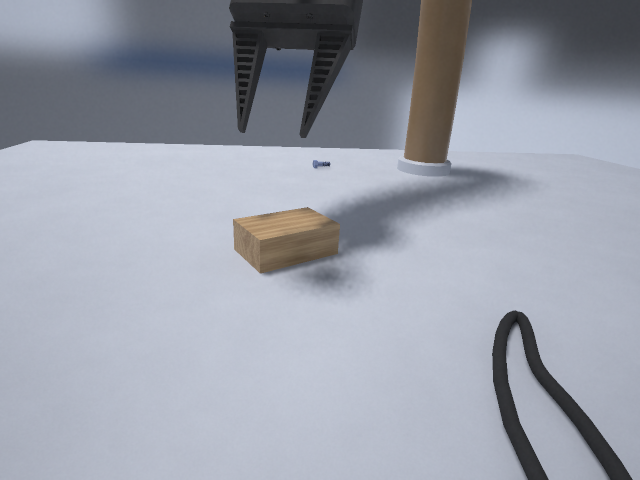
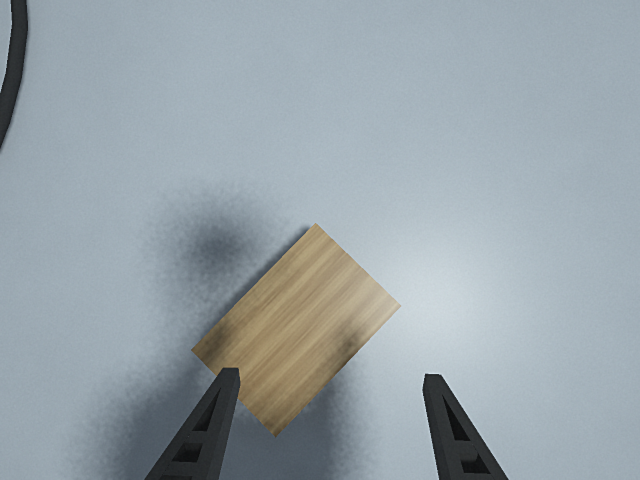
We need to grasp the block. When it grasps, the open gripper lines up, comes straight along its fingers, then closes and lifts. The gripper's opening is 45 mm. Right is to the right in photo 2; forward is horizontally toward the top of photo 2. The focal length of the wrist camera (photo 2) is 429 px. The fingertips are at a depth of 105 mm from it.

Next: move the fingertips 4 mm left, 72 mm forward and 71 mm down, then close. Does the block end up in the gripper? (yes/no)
no
